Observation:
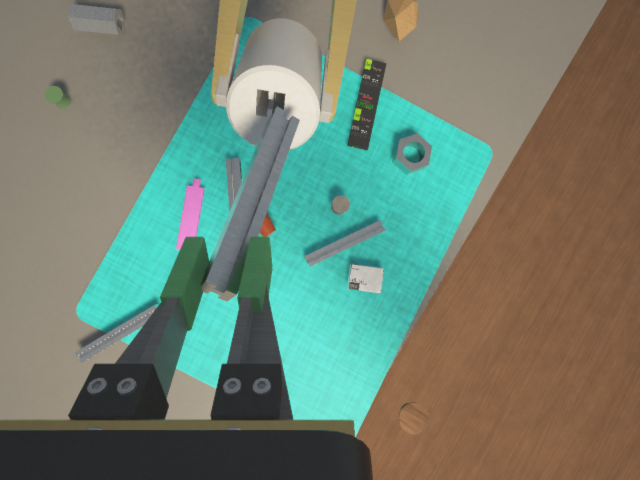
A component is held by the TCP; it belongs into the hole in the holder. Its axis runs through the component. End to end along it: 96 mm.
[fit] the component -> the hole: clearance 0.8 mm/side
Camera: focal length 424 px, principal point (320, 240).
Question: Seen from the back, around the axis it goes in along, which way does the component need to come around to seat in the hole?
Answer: Counterclockwise
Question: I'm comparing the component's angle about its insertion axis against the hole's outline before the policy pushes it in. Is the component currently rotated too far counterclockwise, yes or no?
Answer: No.
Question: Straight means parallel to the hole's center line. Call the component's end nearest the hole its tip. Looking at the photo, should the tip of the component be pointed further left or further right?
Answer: It should be pointed further left.
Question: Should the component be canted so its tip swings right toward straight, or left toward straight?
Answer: Left
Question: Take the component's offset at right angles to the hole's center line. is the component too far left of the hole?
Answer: no
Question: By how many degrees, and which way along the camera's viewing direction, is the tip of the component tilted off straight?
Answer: 18° toward the camera
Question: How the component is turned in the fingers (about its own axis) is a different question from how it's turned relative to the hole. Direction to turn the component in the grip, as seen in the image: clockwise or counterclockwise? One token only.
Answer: counterclockwise
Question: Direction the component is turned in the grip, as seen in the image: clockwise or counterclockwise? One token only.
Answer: clockwise
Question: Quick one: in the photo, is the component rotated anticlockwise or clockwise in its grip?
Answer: It's rotated clockwise in its grip.
